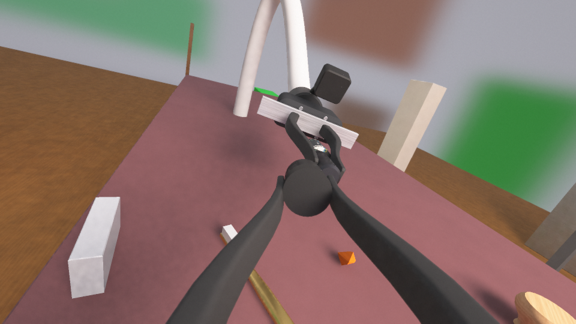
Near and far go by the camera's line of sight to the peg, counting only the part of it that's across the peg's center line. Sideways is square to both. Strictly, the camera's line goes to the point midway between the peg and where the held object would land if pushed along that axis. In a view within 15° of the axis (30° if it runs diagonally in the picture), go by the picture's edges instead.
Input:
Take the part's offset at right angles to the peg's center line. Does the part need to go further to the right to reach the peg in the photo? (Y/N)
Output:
Y
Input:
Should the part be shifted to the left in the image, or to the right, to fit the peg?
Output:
It should be shifted to the right.
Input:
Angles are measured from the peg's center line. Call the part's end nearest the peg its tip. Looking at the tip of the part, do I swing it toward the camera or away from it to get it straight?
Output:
Toward
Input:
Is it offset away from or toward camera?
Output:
Toward
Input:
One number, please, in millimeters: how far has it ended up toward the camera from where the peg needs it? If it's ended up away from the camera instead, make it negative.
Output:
+8 mm
